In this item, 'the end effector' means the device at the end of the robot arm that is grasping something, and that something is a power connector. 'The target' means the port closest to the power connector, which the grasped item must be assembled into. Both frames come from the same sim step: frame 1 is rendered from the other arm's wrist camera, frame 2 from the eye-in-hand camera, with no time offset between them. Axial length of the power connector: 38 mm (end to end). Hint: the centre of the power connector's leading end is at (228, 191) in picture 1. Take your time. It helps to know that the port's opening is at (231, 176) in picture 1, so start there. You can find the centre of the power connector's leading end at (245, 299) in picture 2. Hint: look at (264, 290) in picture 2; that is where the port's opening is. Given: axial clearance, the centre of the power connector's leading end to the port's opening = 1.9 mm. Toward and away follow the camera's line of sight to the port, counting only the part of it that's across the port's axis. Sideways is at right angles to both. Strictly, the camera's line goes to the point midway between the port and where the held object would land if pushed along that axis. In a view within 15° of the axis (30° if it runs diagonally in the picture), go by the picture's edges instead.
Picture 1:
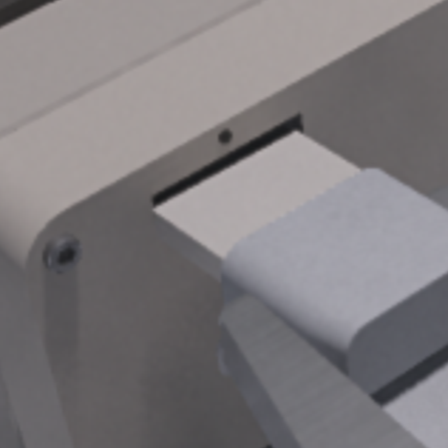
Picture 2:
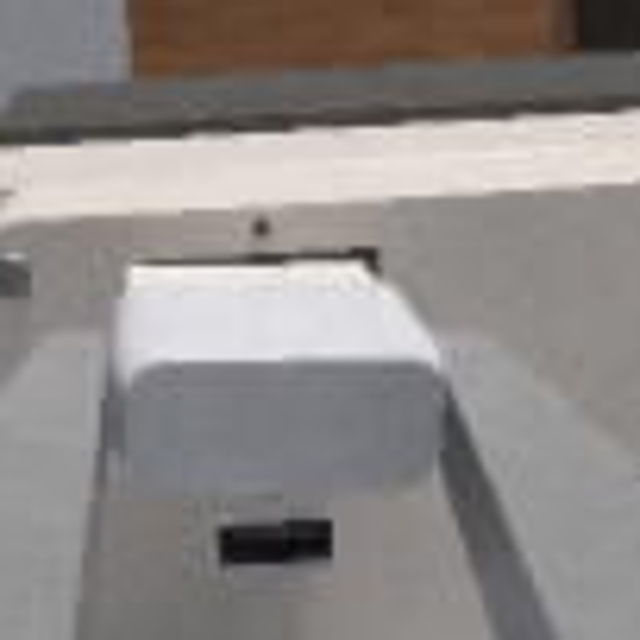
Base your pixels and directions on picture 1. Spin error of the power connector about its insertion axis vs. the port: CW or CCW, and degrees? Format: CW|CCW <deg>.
CW 3
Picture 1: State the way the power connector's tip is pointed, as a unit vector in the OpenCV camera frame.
[-0.66, -0.43, 0.61]
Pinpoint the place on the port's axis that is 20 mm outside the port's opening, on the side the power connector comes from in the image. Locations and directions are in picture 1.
(326, 247)
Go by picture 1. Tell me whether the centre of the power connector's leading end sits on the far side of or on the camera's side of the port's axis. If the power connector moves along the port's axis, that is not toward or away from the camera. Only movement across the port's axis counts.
Camera's side
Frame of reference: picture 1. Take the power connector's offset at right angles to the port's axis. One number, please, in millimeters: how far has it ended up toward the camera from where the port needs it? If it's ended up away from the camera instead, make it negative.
+0.9 mm
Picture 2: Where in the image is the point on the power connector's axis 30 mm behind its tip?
(275, 394)
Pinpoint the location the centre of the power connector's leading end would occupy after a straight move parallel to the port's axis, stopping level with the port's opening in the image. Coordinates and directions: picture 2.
(245, 294)
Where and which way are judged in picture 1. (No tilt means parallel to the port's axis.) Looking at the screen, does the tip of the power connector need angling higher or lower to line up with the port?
Higher
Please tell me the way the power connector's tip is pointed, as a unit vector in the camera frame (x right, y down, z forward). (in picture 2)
[-0.04, -0.15, 0.99]
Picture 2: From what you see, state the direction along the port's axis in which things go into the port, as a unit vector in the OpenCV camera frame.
[0.01, -0.18, 0.98]
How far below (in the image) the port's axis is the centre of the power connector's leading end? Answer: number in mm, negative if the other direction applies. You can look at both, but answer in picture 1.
1.8
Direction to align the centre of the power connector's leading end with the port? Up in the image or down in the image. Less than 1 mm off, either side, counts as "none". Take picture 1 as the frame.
Up
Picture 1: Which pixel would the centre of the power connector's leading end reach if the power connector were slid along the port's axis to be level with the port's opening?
(219, 184)
